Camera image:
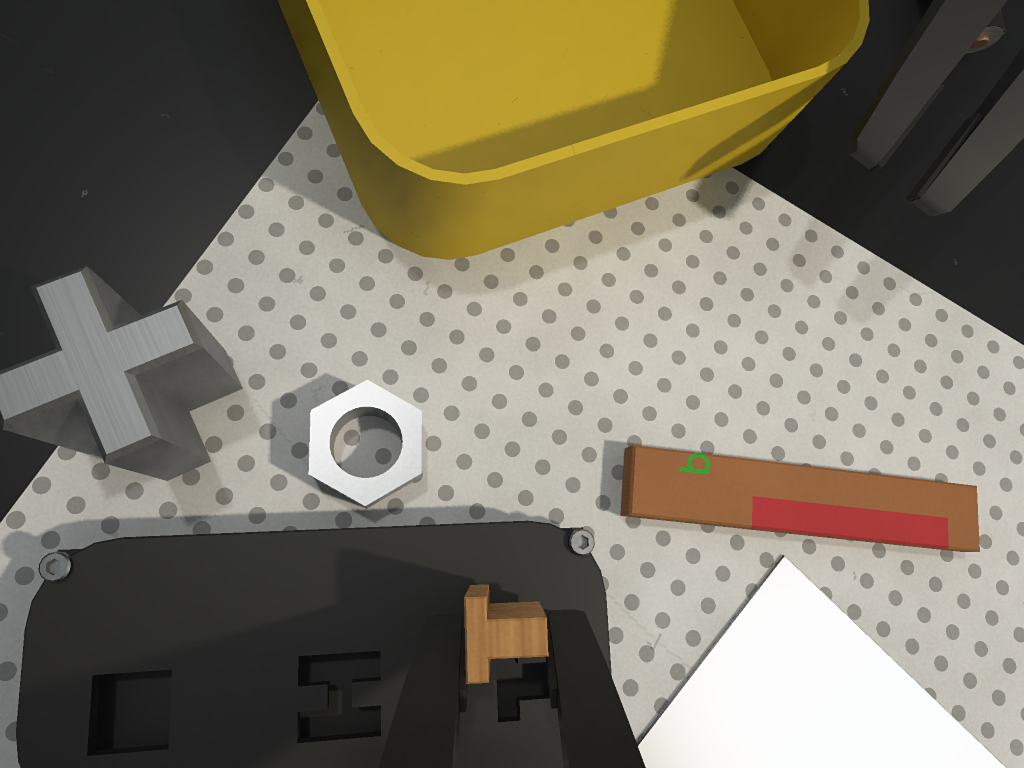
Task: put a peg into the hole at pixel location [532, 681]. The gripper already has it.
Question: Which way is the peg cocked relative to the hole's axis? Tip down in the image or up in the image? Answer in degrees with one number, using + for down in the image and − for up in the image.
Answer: -1.3
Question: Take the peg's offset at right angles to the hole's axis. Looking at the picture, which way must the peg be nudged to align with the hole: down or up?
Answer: Down
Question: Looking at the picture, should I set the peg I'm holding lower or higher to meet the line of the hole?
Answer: lower
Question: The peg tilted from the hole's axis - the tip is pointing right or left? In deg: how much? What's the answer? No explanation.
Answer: 8.3° right
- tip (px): [505, 618]
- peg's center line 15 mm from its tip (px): [506, 627]
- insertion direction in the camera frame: [-0.16, 0.21, 0.97]
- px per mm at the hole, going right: 4.4
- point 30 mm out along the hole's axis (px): [561, 710]
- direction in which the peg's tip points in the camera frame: [-0.01, 0.19, 0.98]
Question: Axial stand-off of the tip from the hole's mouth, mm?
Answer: Unclear when looking along the axis: probably 0 to 13 mm. A look from the side would settle it.
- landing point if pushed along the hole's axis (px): [503, 617]
